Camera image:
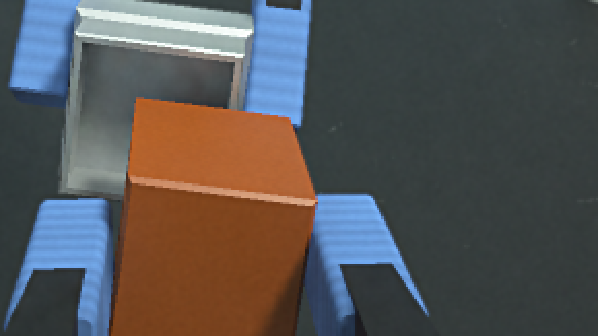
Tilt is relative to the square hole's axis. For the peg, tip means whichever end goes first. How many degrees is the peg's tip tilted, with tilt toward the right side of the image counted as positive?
-3°

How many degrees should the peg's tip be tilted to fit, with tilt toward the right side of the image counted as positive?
3°

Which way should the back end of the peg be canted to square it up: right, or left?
It should be canted left.

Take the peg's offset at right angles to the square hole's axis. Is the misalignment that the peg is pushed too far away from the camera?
Yes

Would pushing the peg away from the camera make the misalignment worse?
Yes

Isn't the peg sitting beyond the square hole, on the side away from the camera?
Yes

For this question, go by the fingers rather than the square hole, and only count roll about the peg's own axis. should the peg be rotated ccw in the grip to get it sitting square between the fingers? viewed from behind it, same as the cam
yes

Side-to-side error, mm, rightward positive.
9.3 mm
